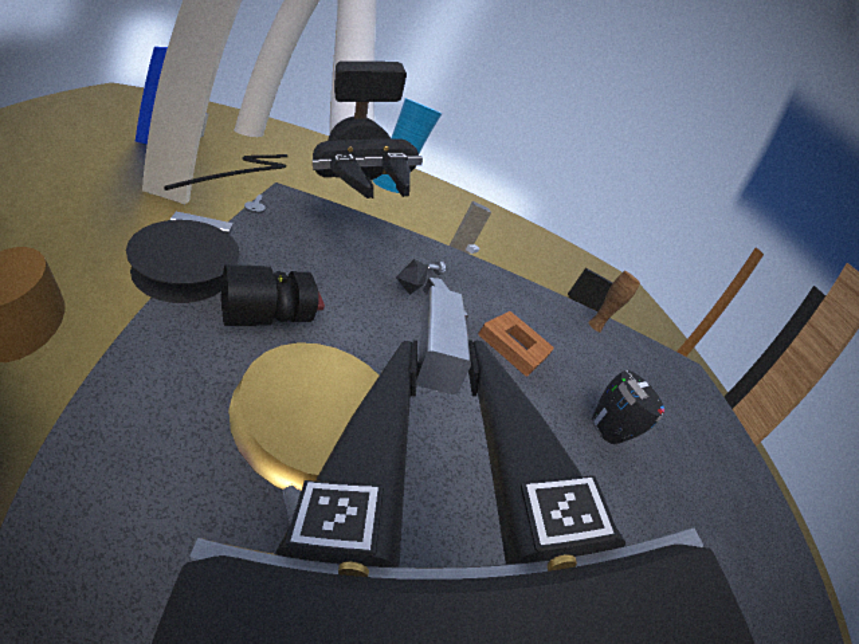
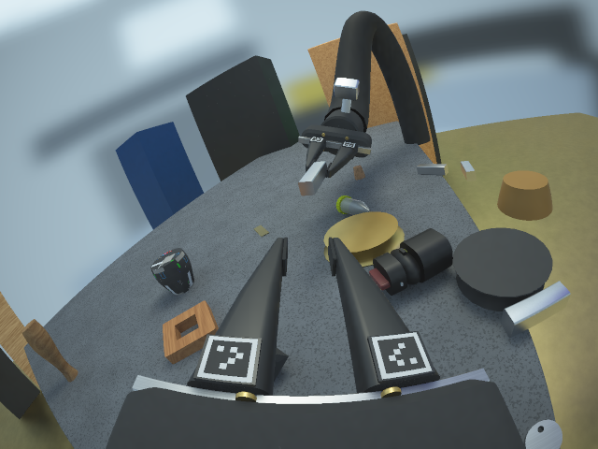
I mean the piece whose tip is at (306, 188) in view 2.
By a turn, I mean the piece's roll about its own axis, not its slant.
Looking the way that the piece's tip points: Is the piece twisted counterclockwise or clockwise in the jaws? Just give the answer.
clockwise
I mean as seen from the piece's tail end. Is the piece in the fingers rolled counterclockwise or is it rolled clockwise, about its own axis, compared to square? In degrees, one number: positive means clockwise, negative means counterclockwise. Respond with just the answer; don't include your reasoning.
17
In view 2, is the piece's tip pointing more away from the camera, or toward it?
toward
